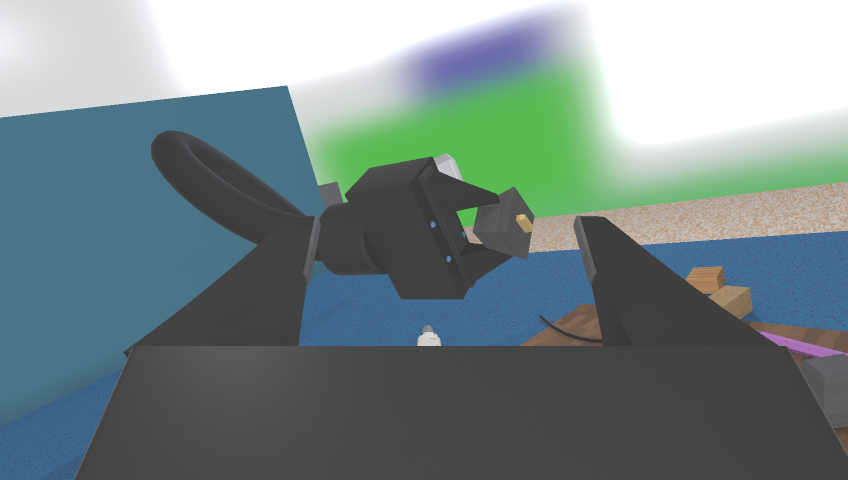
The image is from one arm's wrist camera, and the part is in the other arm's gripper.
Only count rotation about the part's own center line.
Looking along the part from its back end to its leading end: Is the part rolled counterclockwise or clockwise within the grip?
clockwise
